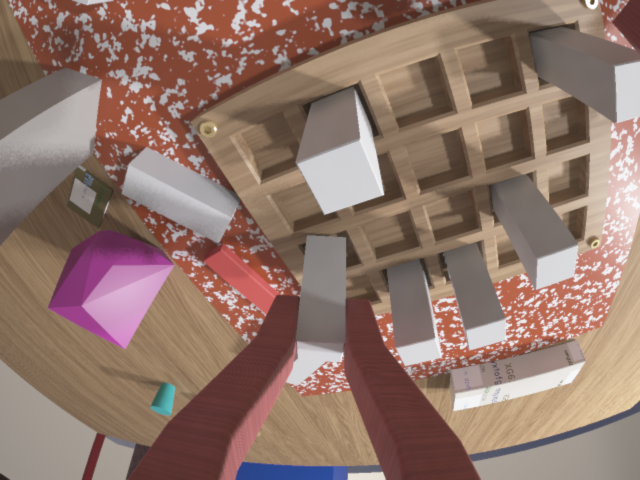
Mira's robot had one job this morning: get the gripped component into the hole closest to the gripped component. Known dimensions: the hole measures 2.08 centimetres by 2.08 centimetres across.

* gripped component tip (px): (325, 248)
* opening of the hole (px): (331, 256)
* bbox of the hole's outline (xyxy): [300, 232, 361, 276]
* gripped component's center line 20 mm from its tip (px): (323, 285)
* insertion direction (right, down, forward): [0.06, -0.64, 0.77]
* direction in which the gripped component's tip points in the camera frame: [0.05, -0.72, 0.69]
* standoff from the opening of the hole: 1 mm
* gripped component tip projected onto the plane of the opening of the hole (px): (325, 247)

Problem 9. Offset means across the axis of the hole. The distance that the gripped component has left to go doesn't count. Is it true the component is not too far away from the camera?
Yes

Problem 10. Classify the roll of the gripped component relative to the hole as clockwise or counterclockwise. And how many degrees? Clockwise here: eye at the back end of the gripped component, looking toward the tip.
26° clockwise

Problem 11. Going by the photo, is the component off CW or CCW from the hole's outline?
It's off 26° CW.

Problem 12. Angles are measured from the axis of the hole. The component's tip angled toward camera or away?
toward

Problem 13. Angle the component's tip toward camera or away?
away

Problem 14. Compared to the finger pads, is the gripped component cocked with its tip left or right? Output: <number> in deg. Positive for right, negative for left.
0
